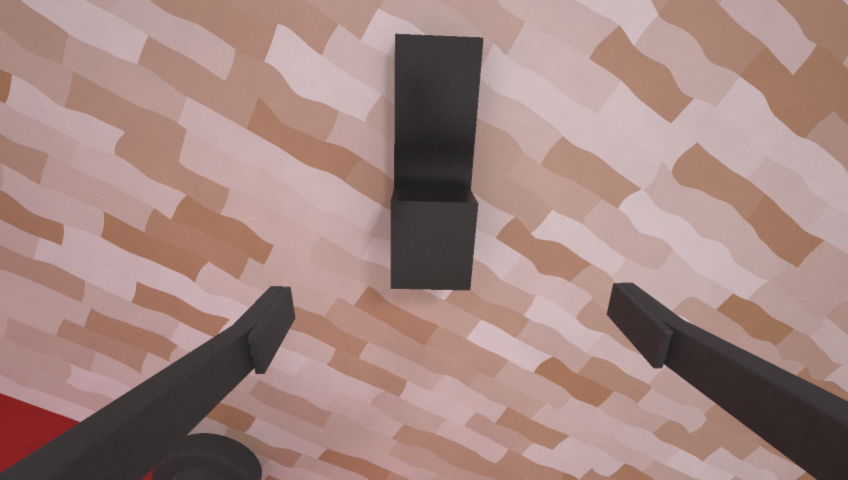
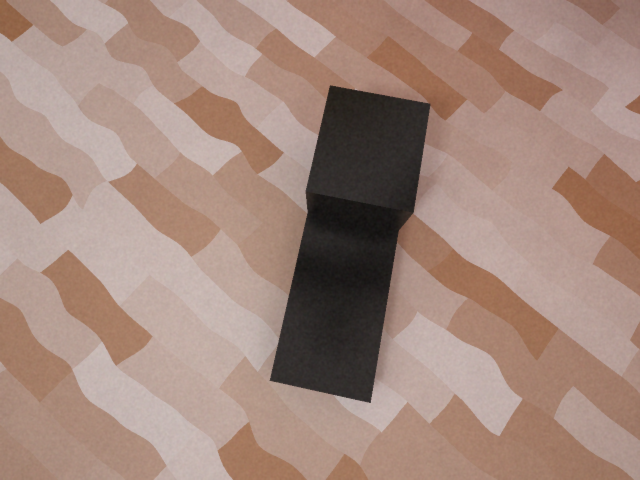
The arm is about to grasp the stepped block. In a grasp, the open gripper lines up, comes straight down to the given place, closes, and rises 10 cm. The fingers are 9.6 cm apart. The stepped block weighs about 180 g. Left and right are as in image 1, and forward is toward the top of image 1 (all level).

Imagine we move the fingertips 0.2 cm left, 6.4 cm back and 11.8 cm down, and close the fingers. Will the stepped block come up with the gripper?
No.

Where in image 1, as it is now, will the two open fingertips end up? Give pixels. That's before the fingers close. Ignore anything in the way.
[359, 292] and [502, 291]

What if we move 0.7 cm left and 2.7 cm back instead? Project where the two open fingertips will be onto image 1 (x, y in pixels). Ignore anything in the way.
[281, 372] and [572, 368]

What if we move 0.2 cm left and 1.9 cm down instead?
[304, 273] and [576, 271]

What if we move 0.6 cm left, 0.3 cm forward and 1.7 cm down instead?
[289, 268] and [568, 265]
